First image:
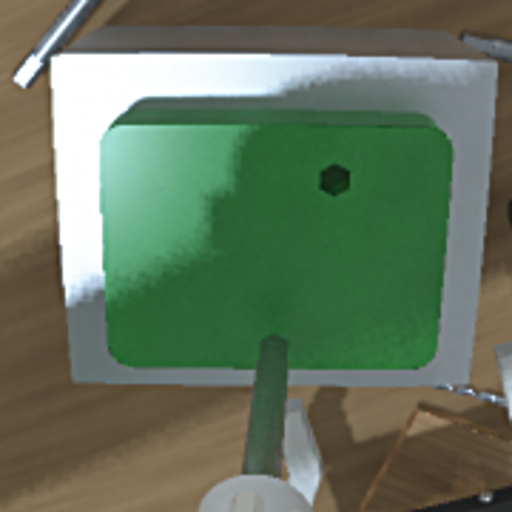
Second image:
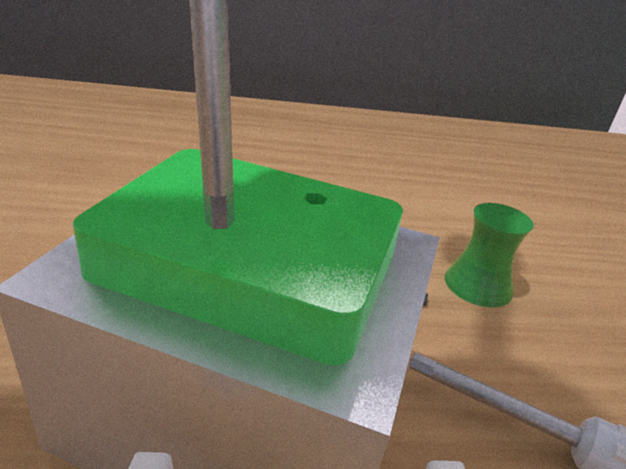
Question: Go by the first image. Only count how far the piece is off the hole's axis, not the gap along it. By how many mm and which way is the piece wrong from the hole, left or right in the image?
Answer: 19 mm left
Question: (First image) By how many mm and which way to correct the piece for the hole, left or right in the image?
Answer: 19 mm right
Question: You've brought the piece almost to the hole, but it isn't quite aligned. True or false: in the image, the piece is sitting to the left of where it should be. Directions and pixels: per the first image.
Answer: True
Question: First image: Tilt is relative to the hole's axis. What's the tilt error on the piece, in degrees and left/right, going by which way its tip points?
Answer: 3° right
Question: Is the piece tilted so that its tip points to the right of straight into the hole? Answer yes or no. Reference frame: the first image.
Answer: yes
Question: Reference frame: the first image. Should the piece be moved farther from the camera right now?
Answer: No
